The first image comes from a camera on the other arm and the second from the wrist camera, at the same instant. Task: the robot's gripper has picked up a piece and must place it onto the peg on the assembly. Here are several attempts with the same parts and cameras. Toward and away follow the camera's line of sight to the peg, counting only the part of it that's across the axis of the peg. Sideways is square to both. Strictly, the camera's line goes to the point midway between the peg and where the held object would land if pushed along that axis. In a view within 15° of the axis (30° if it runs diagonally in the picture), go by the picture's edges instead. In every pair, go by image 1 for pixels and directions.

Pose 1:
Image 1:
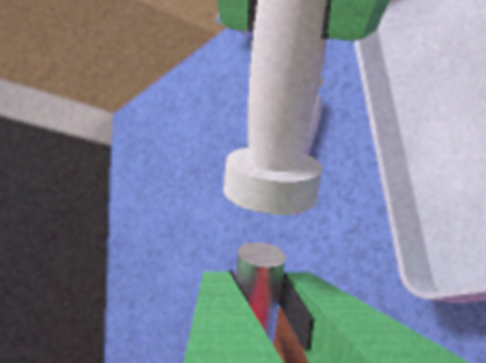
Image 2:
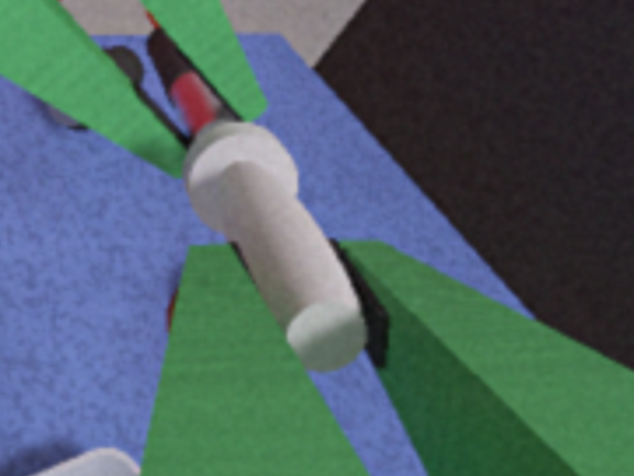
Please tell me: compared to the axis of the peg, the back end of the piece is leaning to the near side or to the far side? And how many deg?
0°
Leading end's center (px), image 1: (269, 194)

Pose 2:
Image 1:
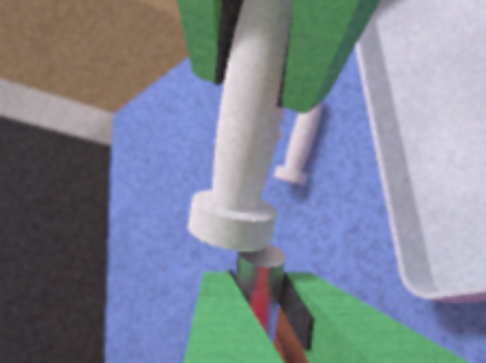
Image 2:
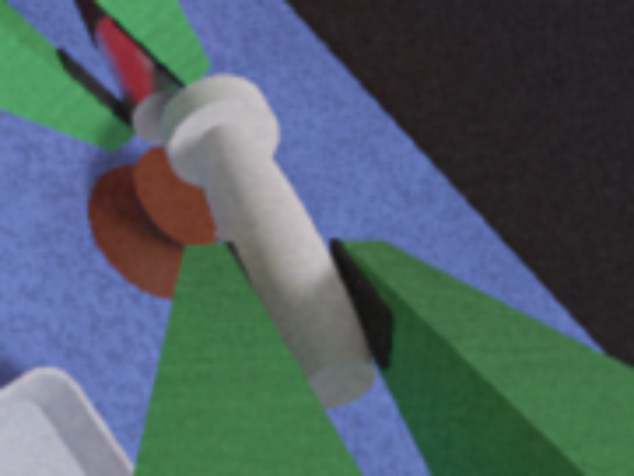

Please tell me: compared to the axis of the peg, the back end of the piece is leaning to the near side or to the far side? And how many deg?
7° to the far side
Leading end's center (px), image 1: (229, 233)

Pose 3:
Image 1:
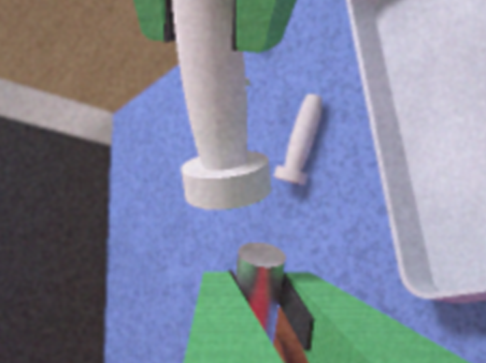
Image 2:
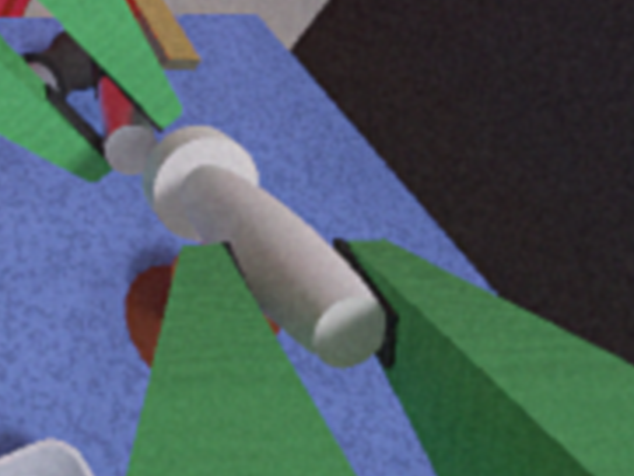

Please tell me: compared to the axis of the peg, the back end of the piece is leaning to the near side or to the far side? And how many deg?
3° to the far side
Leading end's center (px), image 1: (228, 193)

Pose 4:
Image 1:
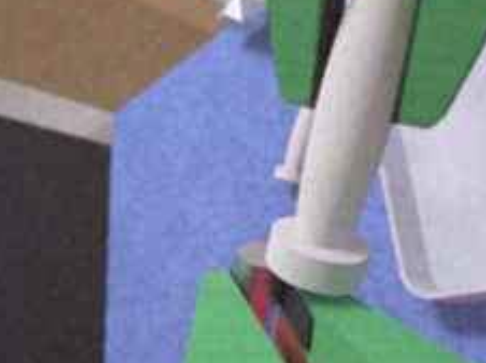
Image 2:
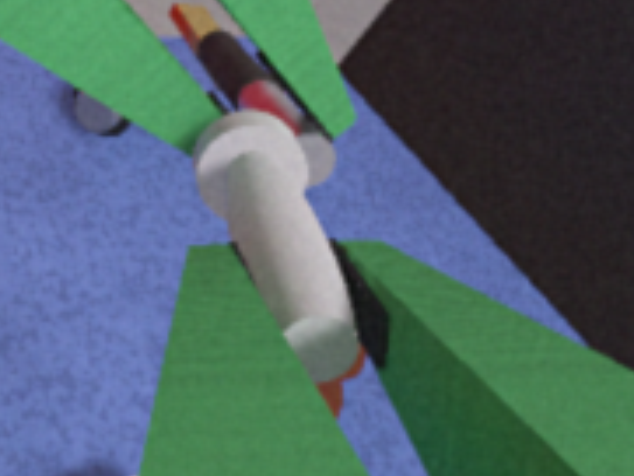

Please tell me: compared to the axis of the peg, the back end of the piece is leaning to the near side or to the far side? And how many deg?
3° to the far side
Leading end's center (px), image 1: (312, 268)

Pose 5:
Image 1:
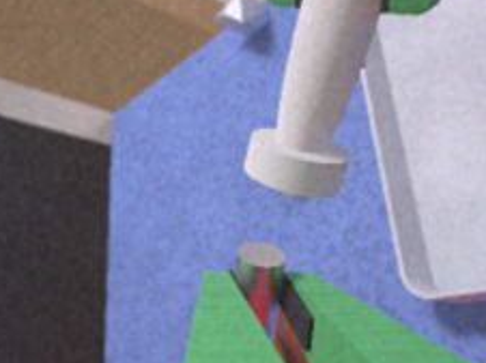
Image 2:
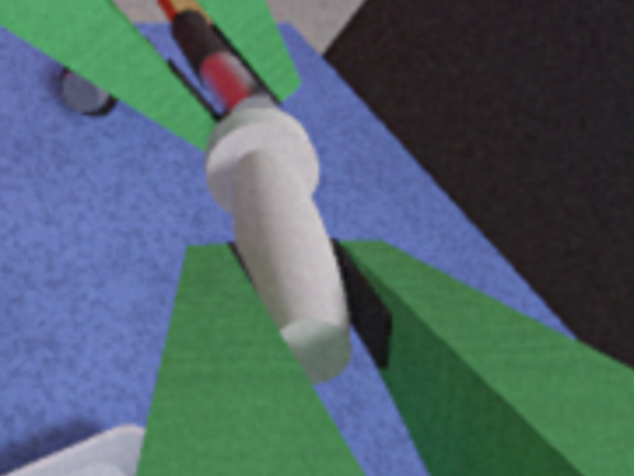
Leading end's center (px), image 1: (290, 177)
